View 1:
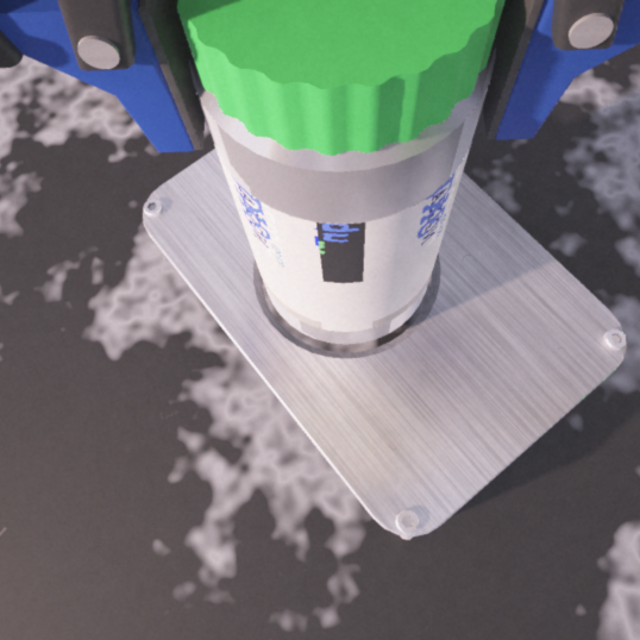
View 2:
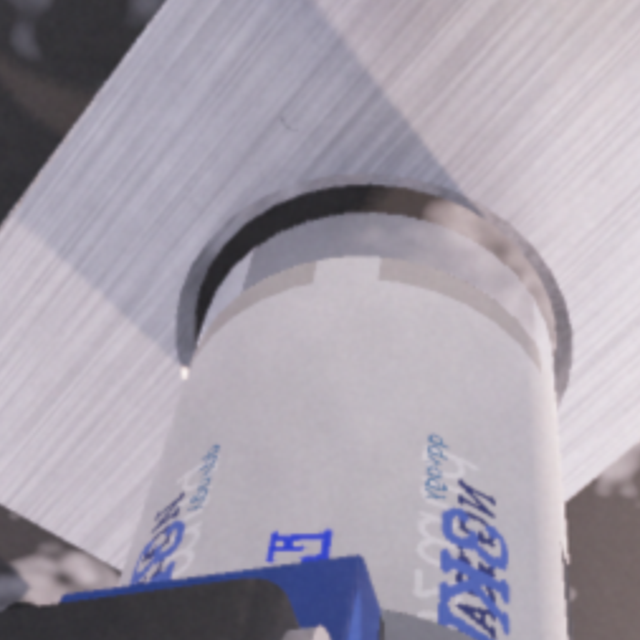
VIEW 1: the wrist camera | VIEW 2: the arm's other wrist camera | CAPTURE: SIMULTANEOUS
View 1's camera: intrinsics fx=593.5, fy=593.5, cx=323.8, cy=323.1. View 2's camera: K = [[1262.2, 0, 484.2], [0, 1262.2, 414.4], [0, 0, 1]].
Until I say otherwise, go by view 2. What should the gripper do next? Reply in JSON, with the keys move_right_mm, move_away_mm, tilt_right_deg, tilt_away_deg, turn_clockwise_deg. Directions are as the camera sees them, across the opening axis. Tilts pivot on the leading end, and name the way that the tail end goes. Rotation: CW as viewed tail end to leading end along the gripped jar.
{"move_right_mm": -0.5, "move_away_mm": 0.2, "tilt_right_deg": 0, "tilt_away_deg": 0, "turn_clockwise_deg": 0}
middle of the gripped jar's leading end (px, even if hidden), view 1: (346, 268)
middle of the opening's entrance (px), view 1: (346, 268)
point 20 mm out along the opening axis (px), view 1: (345, 233)
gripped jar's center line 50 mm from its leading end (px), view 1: (343, 155)
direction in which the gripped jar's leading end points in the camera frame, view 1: [0.04, 0.33, 0.94]
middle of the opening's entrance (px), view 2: (375, 354)
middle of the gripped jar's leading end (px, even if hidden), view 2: (378, 359)
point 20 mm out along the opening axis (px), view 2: (363, 453)
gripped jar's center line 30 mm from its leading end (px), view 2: (359, 519)
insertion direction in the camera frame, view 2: [0.00, -0.60, 0.80]
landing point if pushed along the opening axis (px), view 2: (379, 353)
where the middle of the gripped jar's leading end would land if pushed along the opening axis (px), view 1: (346, 270)
